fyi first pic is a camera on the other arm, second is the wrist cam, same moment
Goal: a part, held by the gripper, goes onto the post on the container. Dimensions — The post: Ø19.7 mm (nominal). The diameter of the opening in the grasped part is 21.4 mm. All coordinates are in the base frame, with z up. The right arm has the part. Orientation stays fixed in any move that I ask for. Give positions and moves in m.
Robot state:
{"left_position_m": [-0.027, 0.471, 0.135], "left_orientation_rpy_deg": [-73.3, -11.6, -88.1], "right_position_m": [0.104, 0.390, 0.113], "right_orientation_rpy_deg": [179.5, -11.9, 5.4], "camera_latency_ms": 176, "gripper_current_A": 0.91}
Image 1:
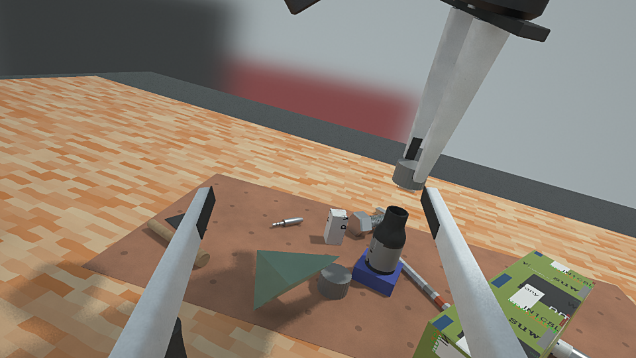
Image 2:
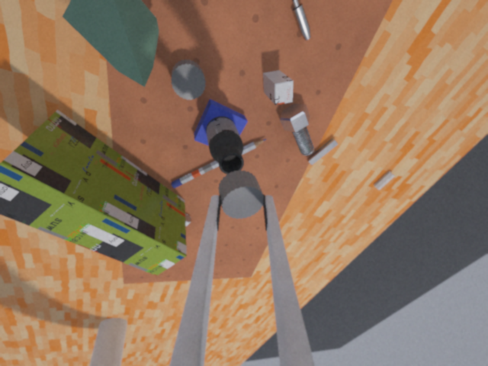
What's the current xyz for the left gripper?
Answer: [-0.027, 0.471, 0.135]
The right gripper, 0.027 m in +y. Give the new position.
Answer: [0.104, 0.417, 0.113]
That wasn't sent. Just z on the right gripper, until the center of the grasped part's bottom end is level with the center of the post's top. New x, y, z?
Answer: [0.104, 0.390, 0.086]
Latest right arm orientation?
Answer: [179.5, -11.9, 5.4]
